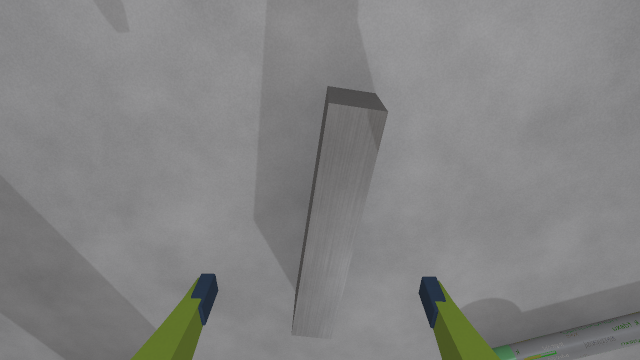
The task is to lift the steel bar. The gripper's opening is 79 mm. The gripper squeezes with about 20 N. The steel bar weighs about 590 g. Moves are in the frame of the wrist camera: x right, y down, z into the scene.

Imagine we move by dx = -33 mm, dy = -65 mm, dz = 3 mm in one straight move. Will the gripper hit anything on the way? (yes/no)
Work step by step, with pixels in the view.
Path of the gripper's tip: (318, 283) to (235, 117)
Height above the table: 48 mm to 15 mm
After 43 mm, a finger hits the steel bar at (370, 177).
Answer: yes

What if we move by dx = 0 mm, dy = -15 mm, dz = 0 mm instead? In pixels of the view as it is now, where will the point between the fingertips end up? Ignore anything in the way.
(318, 244)

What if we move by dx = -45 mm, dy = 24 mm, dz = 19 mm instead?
(219, 322)

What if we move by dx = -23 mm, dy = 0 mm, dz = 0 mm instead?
(260, 283)
